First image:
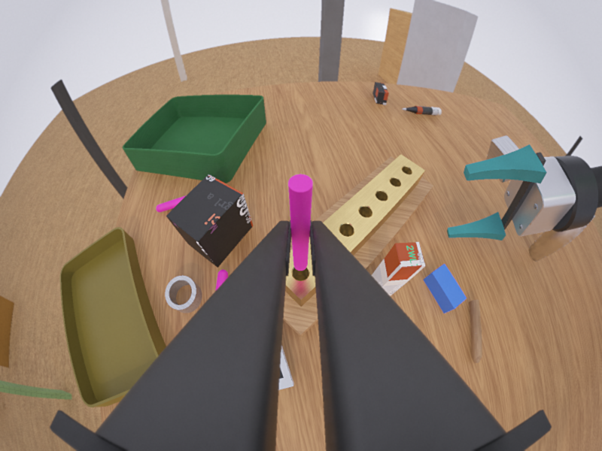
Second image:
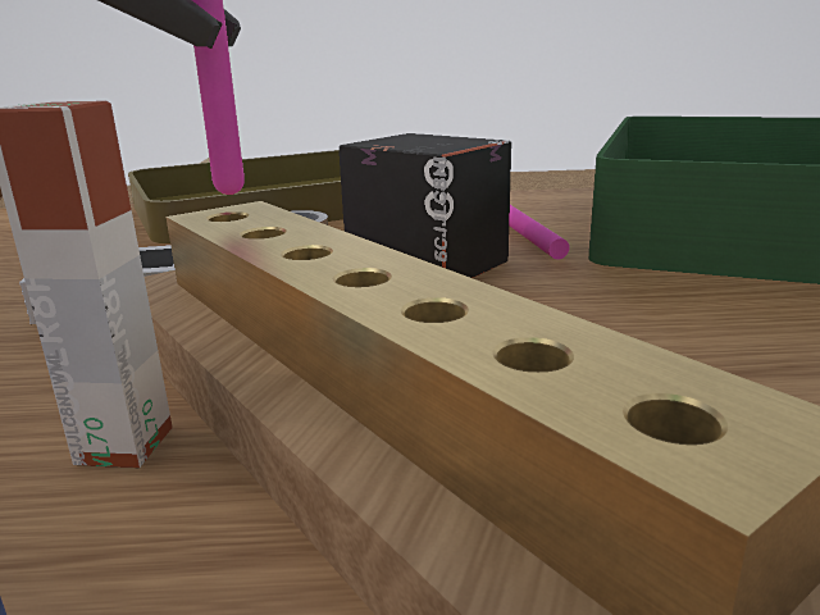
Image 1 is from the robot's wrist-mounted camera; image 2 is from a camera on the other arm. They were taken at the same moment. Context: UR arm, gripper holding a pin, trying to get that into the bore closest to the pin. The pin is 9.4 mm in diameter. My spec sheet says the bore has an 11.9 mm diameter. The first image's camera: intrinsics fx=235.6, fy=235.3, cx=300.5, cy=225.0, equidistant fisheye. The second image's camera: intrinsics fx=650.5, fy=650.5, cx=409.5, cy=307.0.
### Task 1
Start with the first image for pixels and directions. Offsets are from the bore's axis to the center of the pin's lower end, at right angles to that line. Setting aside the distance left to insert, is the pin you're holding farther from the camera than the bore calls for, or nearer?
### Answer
Farther
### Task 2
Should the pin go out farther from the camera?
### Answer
No
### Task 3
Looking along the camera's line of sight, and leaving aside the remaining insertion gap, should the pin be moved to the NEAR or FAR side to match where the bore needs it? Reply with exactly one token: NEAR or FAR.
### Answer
NEAR
